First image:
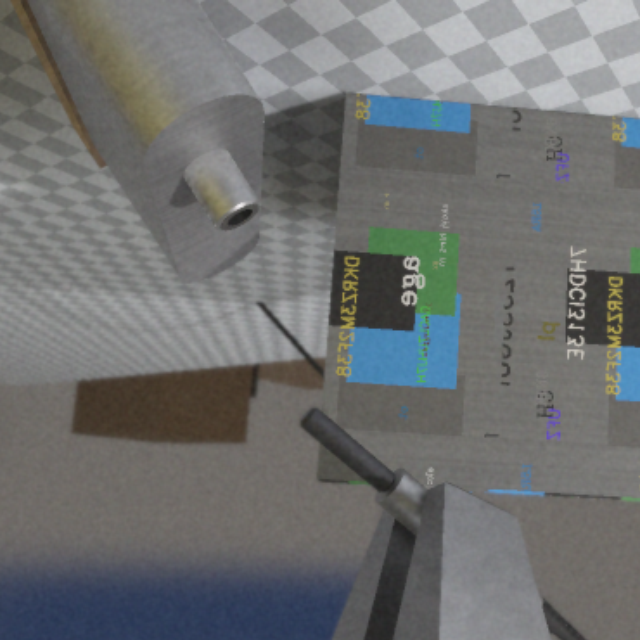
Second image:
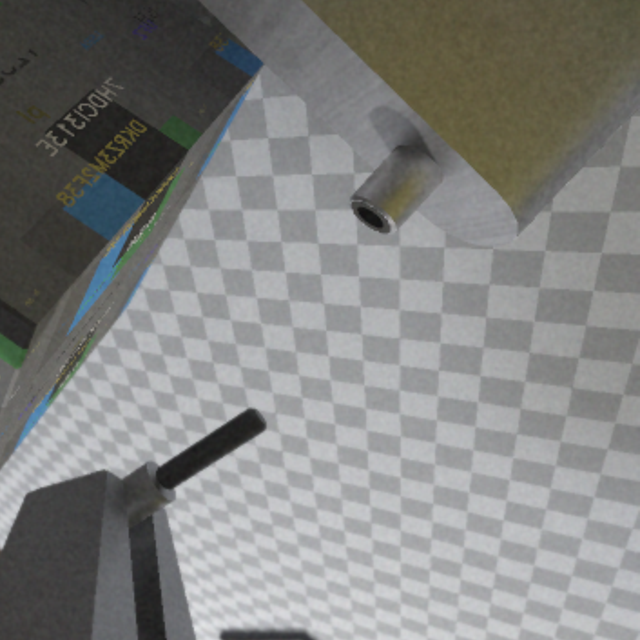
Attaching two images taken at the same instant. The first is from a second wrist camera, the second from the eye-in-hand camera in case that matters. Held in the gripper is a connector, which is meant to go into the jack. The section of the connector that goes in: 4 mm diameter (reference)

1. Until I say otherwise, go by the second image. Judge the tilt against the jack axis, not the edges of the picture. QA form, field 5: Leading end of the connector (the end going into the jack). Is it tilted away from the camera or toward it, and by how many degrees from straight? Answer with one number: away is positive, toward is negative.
-15.2°
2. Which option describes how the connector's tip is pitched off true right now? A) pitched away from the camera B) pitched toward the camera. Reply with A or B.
B
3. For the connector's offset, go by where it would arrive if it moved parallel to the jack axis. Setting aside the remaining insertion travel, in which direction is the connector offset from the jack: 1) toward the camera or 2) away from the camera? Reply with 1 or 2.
1
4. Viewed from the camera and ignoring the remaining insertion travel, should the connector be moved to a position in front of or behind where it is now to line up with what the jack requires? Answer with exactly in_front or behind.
behind
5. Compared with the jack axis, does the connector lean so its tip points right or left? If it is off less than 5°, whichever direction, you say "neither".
right
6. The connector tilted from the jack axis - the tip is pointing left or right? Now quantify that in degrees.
13.5° right
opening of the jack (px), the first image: (239, 217)
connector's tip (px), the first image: (305, 414)
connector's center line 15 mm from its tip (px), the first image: (375, 473)
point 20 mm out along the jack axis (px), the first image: (305, 320)
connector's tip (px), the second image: (260, 416)
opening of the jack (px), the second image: (370, 217)
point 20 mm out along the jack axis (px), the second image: (278, 318)
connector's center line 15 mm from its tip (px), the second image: (177, 470)
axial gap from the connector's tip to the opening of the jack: 33 mm
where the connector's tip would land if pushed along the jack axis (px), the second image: (428, 236)
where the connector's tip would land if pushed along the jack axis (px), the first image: (186, 230)
